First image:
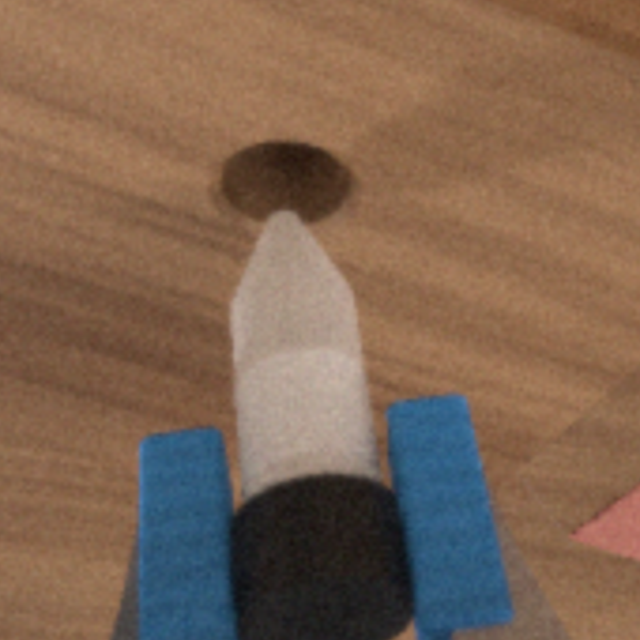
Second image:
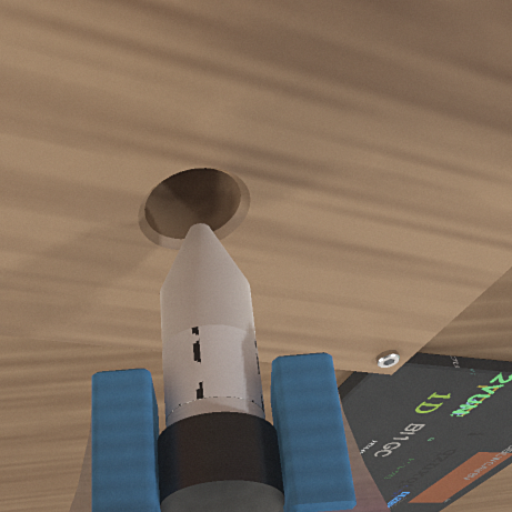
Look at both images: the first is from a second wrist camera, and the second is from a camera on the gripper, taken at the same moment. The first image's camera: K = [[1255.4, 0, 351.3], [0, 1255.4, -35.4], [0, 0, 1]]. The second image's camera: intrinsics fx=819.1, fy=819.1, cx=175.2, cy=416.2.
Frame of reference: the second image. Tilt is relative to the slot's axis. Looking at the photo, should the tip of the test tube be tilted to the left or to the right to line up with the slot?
To the left.
